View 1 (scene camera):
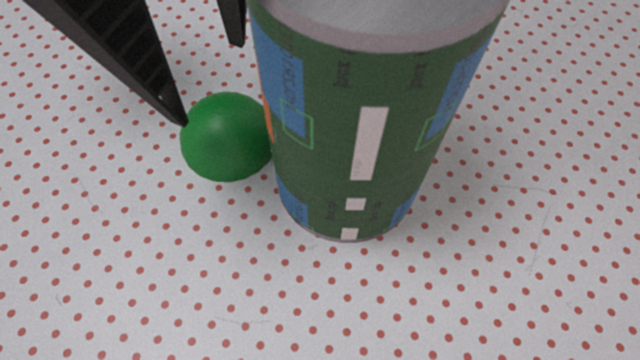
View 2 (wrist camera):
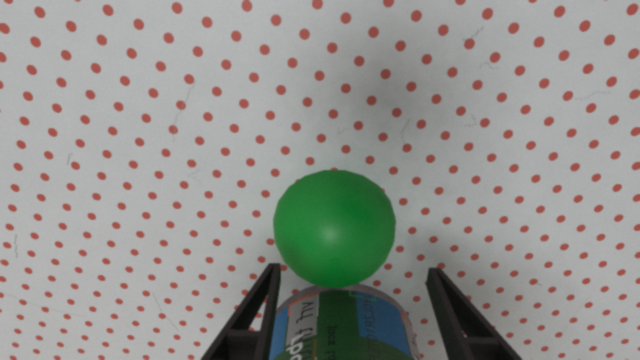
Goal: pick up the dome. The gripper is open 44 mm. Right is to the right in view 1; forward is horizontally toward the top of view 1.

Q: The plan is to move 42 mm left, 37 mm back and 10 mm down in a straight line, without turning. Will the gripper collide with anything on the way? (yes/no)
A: no
